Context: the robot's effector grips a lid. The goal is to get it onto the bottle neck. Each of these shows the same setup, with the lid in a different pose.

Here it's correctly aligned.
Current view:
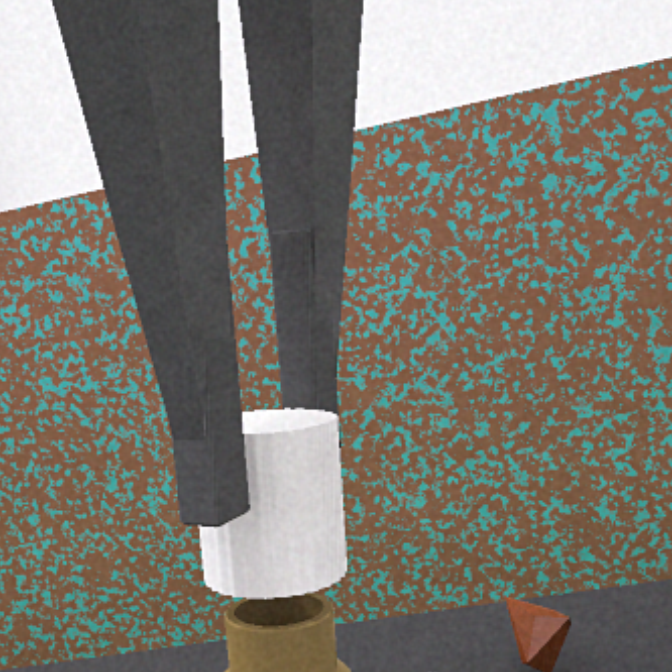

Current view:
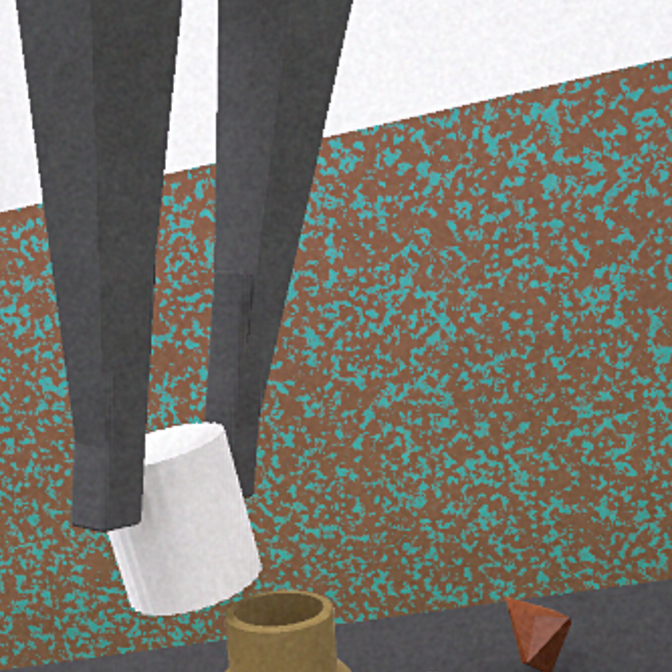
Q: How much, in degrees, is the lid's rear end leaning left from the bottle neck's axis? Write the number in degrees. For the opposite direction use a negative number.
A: +10

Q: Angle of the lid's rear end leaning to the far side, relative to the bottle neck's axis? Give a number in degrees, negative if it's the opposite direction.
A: -3
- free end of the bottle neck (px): [278, 608]

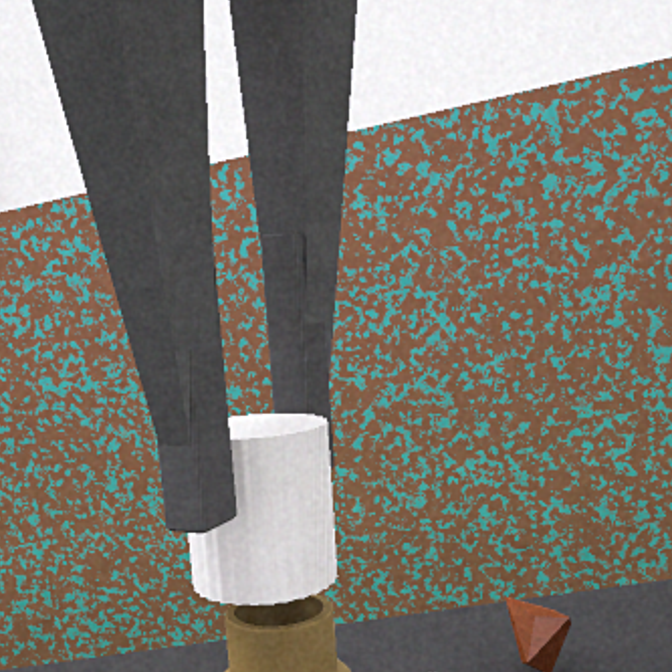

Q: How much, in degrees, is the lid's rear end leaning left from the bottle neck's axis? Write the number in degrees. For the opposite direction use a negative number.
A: 0

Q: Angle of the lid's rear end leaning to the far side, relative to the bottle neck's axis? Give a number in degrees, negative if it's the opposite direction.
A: 0
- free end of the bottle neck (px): [278, 608]

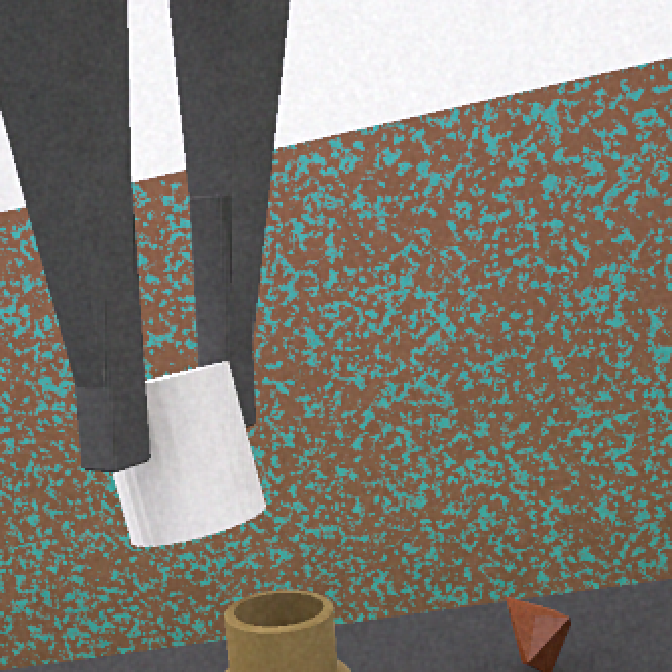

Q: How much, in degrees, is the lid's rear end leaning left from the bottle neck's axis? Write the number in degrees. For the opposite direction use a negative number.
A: +10

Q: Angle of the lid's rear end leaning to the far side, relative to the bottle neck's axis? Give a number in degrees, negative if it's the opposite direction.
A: +4
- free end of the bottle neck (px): [278, 608]

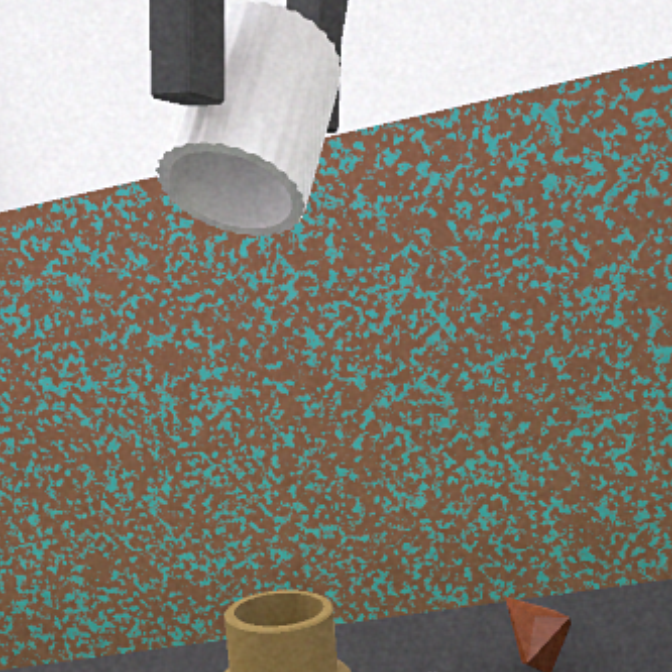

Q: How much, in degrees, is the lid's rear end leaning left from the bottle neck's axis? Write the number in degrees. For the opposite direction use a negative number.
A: -19

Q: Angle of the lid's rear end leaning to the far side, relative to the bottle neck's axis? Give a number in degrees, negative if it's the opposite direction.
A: +28
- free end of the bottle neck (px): [278, 608]

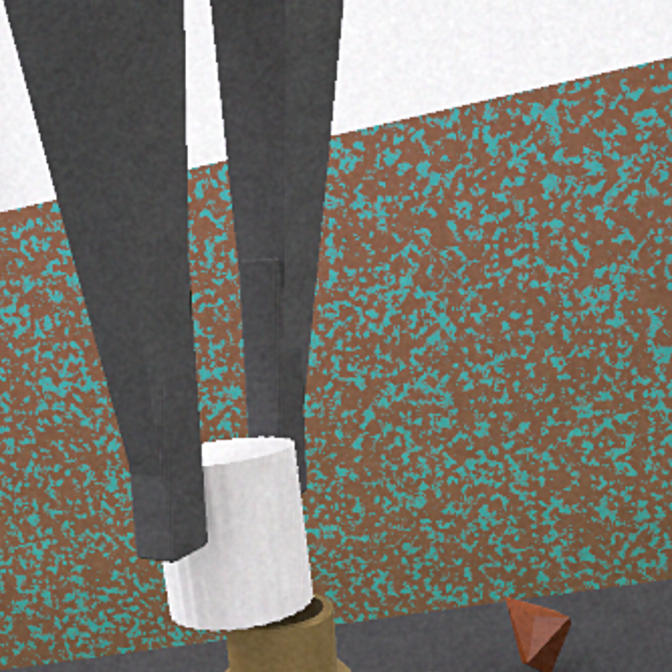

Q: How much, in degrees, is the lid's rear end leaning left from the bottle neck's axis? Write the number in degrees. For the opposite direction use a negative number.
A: +3

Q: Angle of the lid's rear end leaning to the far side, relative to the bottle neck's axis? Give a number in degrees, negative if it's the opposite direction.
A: +2
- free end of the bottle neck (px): [278, 608]

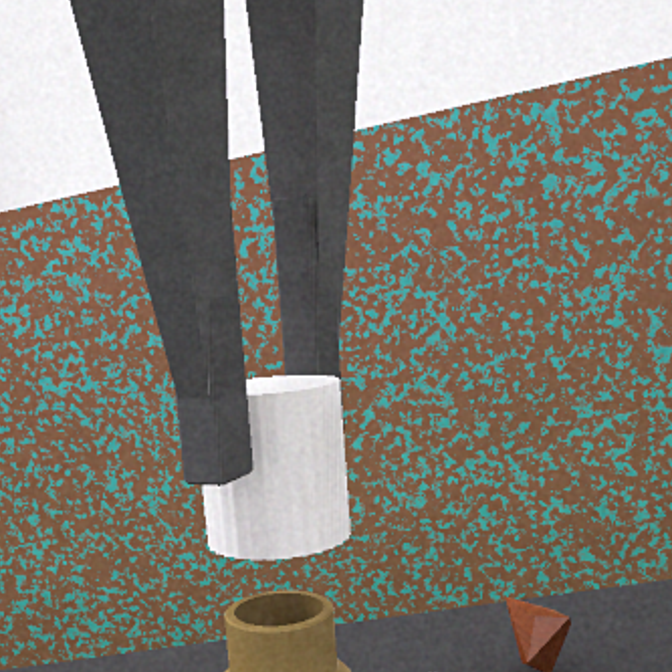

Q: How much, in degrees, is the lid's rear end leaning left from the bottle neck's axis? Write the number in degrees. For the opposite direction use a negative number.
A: 0

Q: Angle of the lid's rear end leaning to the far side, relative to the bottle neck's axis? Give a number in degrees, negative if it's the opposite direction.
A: 0
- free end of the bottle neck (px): [278, 608]

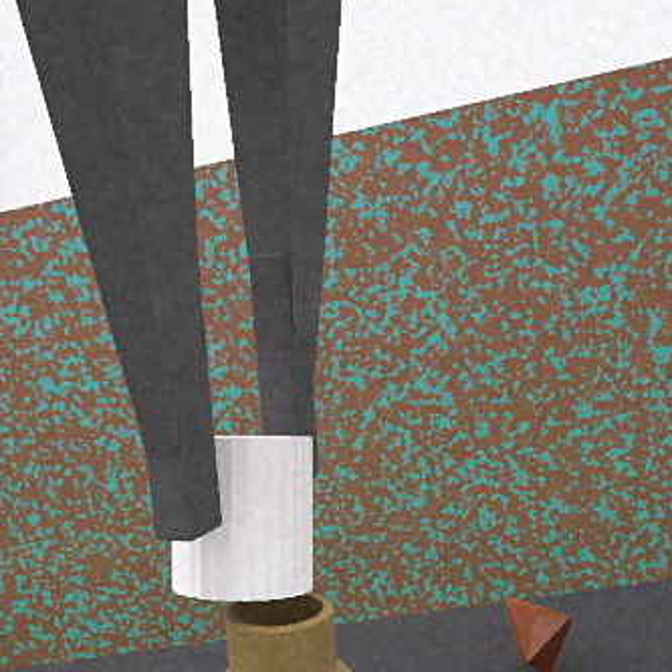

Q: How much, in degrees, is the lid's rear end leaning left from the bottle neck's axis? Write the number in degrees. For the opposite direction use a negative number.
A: -5

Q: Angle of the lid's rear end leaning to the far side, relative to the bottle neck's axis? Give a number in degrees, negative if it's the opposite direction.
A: +9
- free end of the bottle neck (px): [278, 608]
